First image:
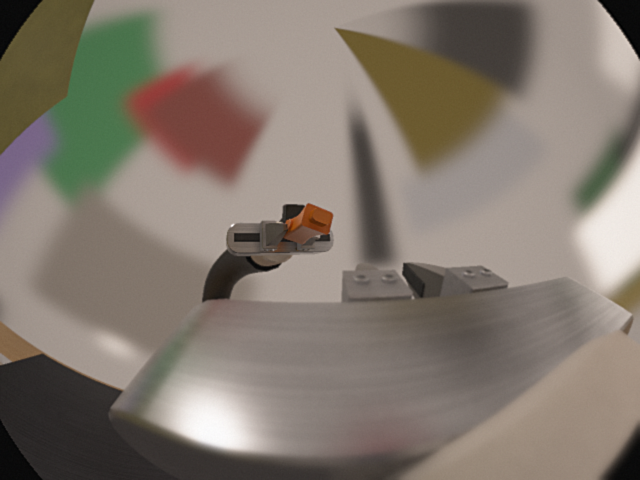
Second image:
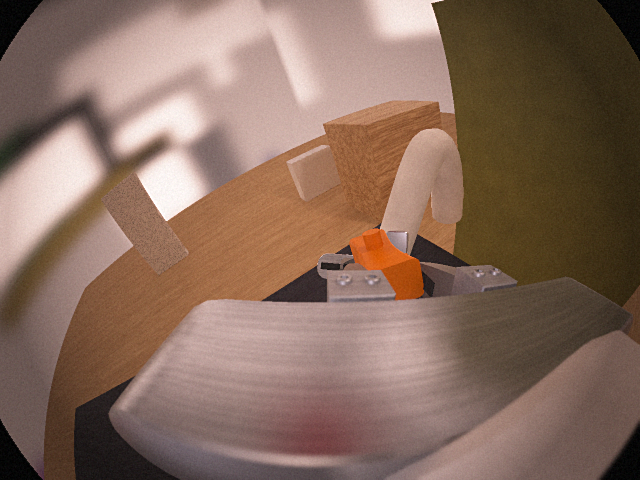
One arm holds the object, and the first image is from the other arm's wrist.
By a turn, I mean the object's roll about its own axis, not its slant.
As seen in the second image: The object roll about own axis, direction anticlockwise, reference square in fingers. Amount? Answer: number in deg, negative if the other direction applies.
19
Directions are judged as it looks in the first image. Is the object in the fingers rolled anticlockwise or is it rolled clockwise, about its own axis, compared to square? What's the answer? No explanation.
clockwise
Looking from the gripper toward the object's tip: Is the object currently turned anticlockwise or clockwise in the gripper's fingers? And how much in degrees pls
19° anticlockwise
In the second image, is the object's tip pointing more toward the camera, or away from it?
away
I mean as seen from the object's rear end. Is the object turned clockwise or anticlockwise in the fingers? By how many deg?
19° anticlockwise
